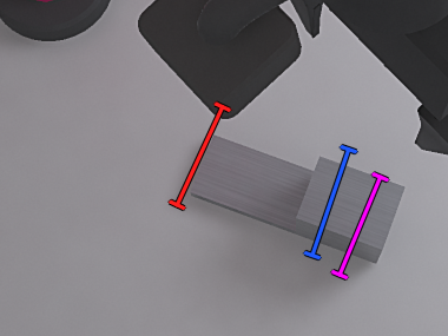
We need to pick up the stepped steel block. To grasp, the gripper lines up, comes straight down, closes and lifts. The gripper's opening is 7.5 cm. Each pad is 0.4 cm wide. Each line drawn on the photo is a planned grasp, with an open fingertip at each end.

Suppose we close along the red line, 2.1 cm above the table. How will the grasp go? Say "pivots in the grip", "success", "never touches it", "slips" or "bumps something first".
never touches it
